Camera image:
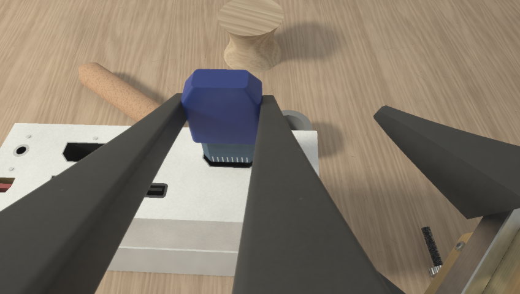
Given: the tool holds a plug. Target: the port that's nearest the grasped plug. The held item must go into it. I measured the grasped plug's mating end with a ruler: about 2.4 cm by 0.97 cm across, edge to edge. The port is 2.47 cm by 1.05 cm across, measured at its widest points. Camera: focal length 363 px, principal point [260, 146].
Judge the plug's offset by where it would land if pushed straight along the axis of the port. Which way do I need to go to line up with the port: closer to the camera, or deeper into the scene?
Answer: Deeper into the scene.
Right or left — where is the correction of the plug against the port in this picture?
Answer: Left
